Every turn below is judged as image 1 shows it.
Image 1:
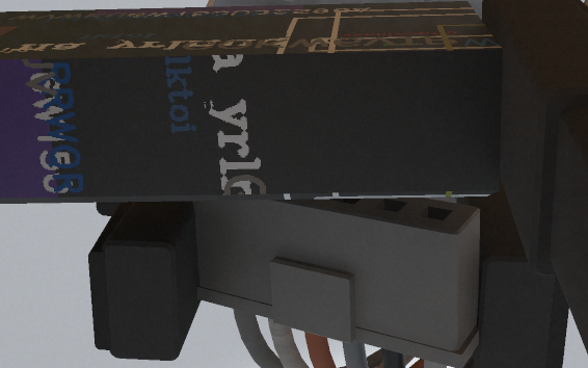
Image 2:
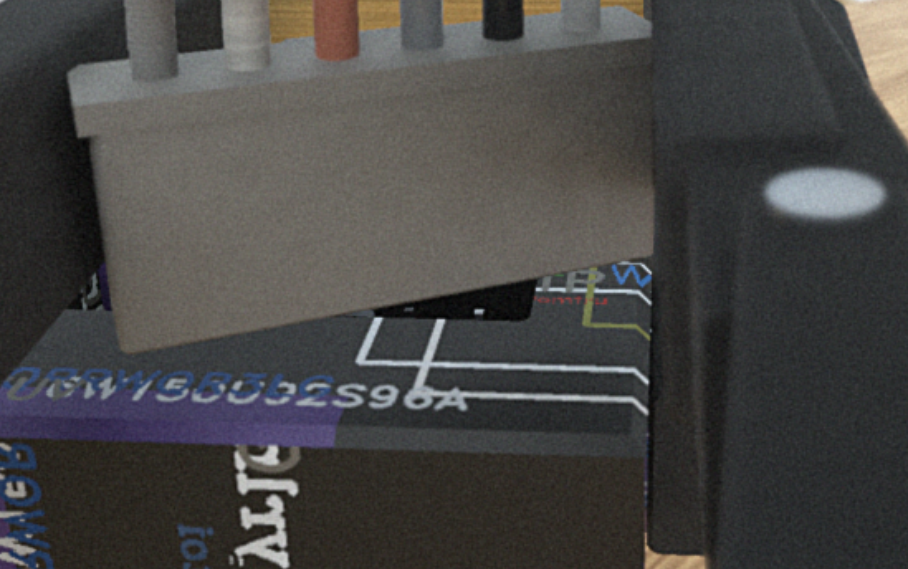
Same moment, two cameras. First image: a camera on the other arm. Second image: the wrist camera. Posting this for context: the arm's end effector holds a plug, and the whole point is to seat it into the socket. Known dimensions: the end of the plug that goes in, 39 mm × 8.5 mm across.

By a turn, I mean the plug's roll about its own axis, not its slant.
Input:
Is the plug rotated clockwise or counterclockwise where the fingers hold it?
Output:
clockwise

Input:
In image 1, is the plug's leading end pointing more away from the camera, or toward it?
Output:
toward
